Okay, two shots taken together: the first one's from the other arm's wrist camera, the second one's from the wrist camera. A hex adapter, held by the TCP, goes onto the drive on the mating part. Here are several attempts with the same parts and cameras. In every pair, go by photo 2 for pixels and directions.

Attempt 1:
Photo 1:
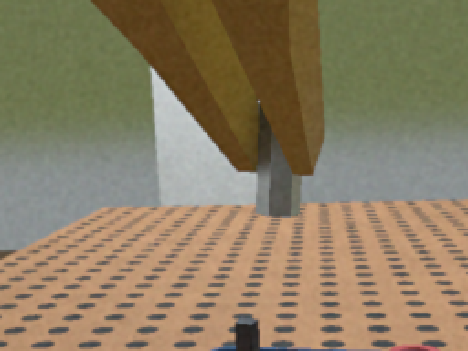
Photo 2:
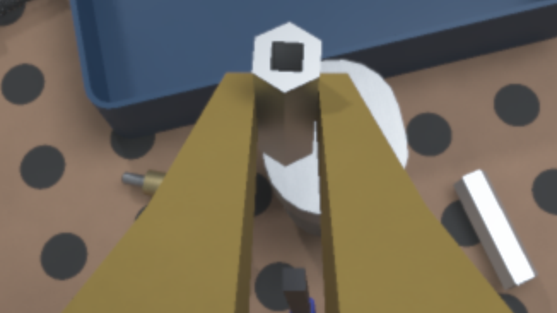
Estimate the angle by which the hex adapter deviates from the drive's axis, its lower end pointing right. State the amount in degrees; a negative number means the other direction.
-3
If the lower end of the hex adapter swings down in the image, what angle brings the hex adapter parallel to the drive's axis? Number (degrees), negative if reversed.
-3
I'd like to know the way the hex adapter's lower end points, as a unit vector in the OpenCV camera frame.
[0.00, 0.38, 0.93]

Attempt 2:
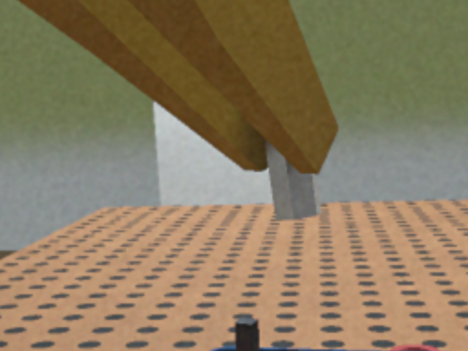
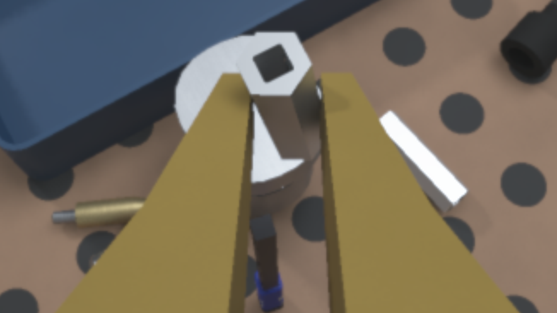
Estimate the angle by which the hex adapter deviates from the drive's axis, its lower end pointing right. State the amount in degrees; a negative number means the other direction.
7
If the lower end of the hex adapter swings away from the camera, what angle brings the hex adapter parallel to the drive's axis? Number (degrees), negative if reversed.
-2
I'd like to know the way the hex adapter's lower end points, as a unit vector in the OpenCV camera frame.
[0.12, 0.33, 0.94]

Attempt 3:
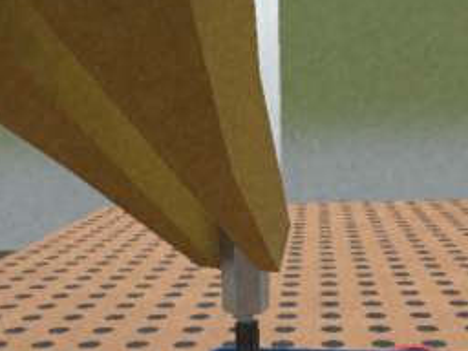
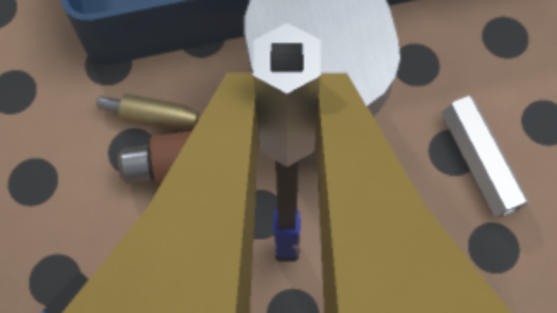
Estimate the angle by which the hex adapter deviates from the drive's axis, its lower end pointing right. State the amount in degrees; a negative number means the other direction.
0
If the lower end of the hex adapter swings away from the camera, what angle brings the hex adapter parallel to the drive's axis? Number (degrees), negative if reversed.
0
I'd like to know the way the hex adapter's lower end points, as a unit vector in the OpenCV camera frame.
[0.00, 0.37, 0.93]

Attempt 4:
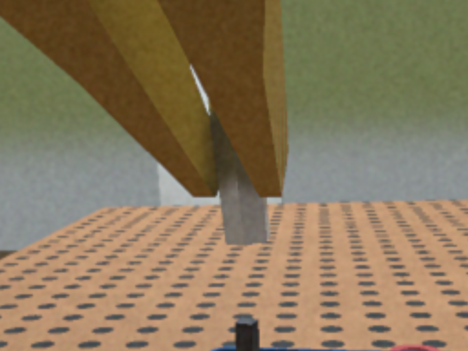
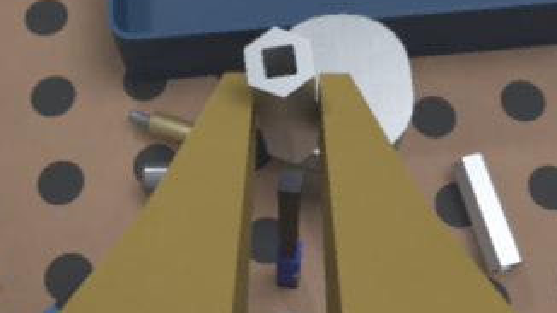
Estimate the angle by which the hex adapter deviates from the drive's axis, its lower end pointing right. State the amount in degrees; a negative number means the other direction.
4
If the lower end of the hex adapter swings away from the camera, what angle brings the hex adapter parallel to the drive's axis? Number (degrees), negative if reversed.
-4
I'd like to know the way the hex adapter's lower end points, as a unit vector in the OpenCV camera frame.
[0.06, 0.34, 0.94]

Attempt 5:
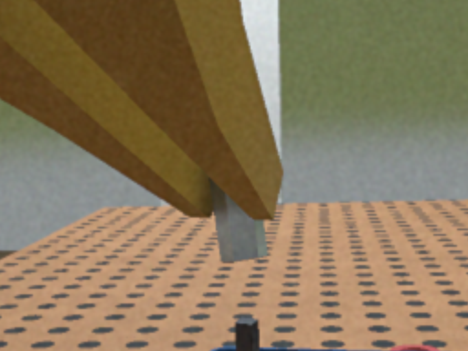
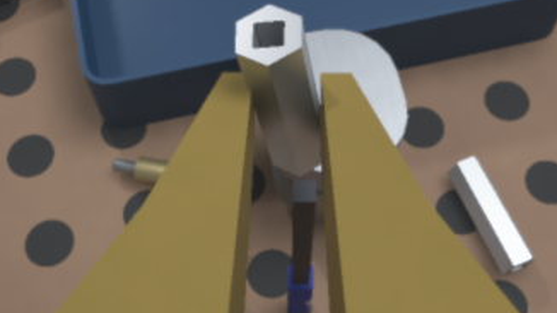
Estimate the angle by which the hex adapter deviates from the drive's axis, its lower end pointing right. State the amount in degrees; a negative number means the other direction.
9
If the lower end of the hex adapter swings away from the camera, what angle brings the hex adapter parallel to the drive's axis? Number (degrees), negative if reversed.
5
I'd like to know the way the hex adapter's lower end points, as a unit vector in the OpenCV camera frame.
[0.15, 0.53, 0.83]
